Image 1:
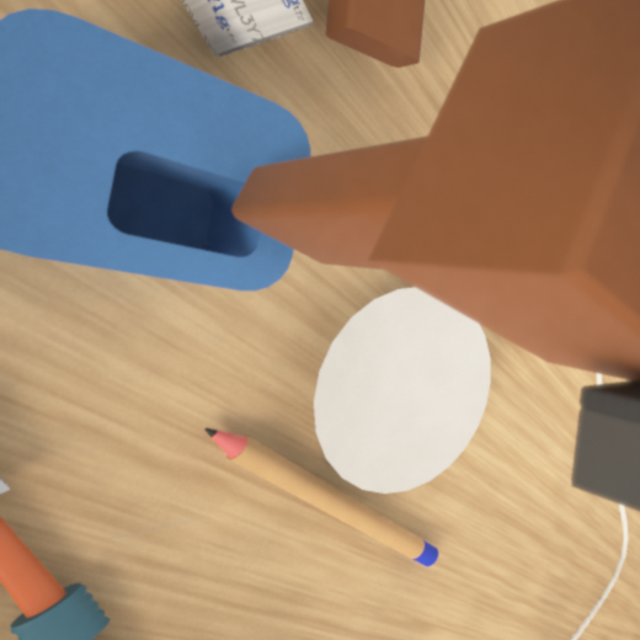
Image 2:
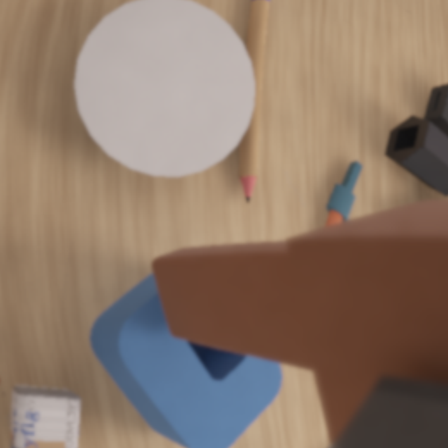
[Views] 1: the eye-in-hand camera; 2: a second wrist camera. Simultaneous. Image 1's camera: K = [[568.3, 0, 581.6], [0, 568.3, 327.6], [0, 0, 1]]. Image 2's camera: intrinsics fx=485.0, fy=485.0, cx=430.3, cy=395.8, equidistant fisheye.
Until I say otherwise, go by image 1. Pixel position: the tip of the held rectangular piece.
(295, 217)

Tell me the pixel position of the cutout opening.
(193, 207)

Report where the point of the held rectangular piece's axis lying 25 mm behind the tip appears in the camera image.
(354, 216)

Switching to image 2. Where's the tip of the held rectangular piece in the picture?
(180, 292)

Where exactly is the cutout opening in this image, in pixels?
(212, 336)

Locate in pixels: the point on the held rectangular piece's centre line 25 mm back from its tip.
(230, 296)

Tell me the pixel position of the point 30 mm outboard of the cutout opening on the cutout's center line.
(273, 342)

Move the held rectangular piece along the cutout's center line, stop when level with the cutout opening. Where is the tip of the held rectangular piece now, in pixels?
(174, 293)

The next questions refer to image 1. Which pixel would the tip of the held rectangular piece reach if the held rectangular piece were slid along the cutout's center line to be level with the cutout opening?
(286, 217)

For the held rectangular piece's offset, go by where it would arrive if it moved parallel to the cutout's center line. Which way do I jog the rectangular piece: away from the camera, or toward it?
toward

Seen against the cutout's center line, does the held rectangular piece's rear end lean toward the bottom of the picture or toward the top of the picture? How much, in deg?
1 degree up

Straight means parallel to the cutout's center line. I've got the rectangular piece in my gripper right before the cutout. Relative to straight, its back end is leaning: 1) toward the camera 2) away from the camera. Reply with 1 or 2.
1

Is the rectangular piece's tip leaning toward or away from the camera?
It's leaning away from the camera.

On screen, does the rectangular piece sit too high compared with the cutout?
No

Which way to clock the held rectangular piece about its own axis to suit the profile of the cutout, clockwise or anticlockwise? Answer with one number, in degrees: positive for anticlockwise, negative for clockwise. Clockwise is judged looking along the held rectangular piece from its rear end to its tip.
+16

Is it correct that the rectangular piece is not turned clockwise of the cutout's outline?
No

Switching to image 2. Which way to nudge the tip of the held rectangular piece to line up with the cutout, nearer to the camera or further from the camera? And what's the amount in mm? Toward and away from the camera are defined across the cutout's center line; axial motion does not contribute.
12.7 mm further

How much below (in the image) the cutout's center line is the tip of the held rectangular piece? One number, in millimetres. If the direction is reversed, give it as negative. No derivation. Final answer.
-11.4

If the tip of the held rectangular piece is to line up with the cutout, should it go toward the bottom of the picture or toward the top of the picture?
Down
